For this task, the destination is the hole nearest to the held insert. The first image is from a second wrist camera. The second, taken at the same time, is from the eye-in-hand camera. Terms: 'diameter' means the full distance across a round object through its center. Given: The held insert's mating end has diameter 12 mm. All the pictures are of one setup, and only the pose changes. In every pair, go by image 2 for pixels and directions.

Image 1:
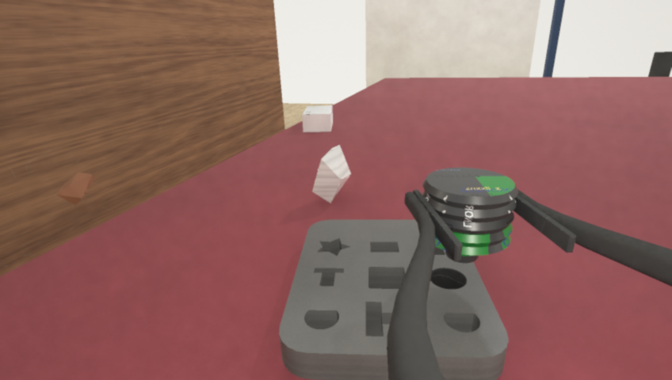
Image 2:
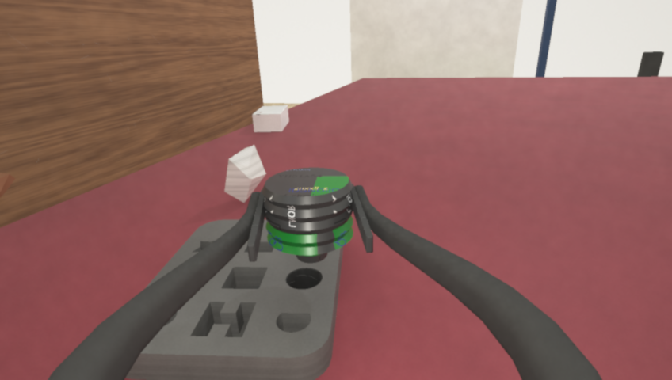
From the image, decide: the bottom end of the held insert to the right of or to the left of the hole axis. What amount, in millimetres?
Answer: right, 3.7 mm
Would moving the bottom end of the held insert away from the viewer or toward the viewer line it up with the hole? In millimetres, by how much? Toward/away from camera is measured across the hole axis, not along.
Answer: away, 2.3 mm
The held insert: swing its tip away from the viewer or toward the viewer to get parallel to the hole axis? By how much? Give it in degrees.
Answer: 0°
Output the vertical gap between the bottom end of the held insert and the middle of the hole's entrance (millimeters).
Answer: 11.7 mm

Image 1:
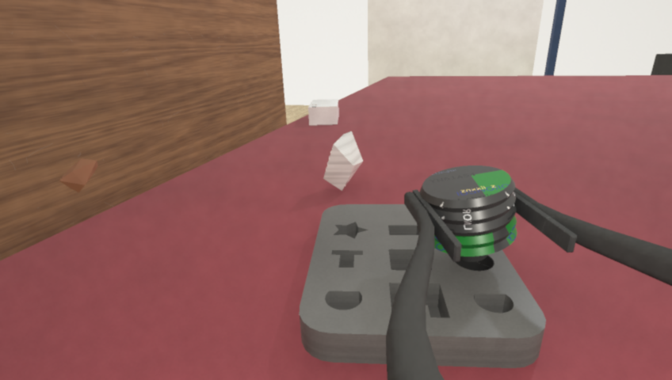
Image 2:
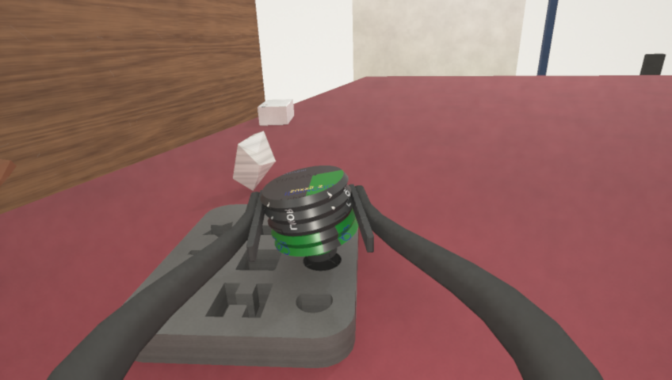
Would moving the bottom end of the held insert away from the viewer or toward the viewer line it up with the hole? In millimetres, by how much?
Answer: toward, 2.4 mm
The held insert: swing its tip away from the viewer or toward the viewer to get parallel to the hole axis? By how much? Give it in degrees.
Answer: 0°
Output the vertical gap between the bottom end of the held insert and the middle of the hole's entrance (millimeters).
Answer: 1.5 mm

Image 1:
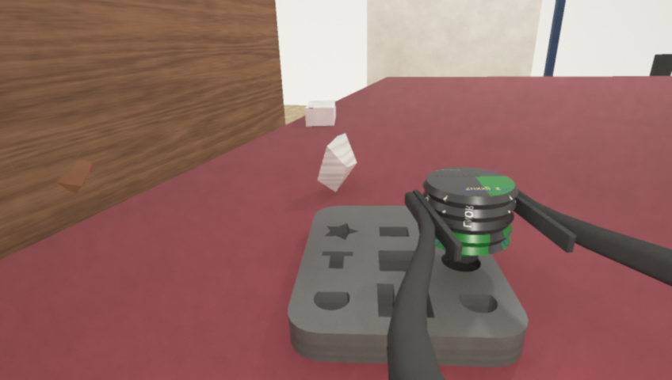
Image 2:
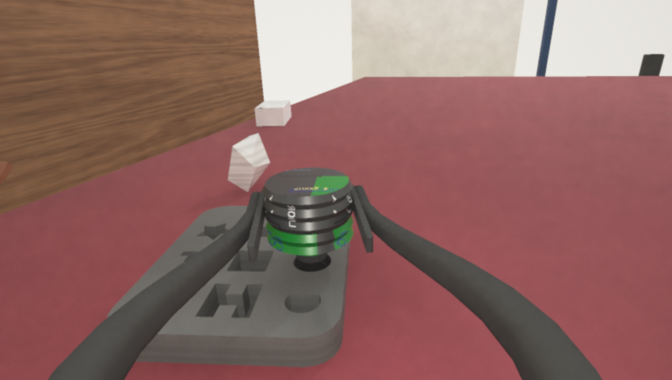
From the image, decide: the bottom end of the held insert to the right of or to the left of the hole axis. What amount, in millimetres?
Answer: 0.0 mm
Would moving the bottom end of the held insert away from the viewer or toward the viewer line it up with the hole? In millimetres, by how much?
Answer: 0.0 mm
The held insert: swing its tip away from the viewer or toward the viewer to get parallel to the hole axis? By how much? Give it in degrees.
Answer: 0°
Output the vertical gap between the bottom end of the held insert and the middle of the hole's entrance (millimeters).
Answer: 2.7 mm
